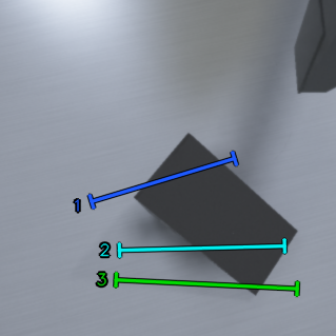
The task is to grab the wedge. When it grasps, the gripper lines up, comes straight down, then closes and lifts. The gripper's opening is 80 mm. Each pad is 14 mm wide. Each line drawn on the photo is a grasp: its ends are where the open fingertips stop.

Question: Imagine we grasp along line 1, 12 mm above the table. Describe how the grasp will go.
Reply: It slips out as the fingers close.
